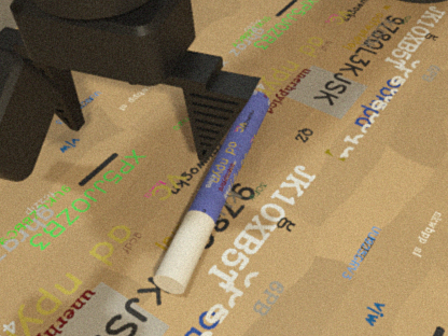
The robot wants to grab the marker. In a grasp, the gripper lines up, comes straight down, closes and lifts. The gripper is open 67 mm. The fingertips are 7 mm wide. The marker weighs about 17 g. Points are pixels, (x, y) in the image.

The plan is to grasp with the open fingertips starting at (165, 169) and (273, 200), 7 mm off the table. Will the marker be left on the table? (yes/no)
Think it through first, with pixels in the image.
Way in: clear.
The fingers overlap it by 9 mm from their tips.
Width at the pads: 15 mm
Once gripped, the pads press on it head-on.
Weight: about 17 g
Center of mass: (220, 179), 3 mm horizontally from the middle of where it's gripped
The pads can hold that.
Answer: no
